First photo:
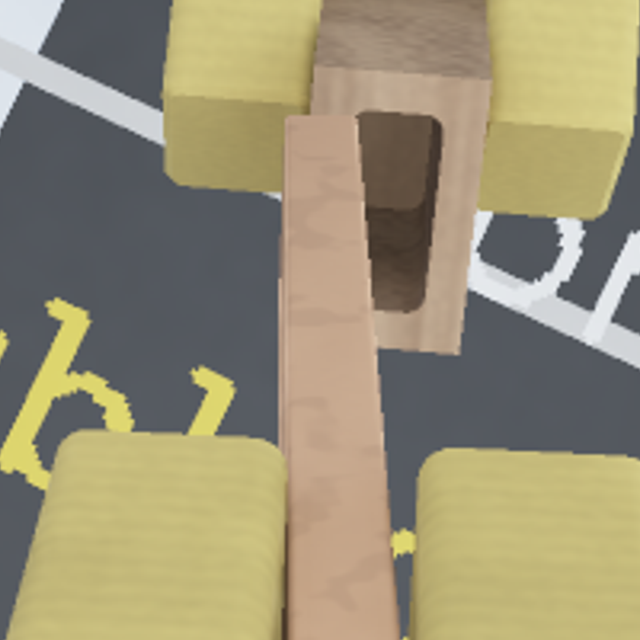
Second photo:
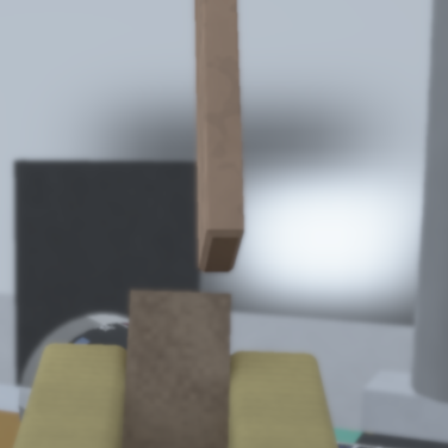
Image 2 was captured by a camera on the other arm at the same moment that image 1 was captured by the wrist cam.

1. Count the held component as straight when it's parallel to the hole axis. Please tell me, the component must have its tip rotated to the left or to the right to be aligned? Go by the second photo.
To the left.
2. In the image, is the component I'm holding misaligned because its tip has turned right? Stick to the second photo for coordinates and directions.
Yes
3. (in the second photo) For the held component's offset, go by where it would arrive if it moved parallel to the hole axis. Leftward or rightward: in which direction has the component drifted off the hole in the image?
Rightward
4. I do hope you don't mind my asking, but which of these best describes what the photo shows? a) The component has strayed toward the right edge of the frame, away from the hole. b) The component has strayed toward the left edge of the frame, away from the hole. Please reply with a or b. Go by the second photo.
a
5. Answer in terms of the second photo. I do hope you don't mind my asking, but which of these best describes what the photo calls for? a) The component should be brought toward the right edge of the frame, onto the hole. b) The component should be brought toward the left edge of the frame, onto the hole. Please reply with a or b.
b
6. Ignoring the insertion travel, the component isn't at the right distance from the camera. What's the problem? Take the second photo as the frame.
It's too close to the camera.
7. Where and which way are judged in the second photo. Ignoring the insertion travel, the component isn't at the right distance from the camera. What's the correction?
Move it farther from the camera.
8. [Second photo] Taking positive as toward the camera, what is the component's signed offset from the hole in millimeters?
+2.4 mm
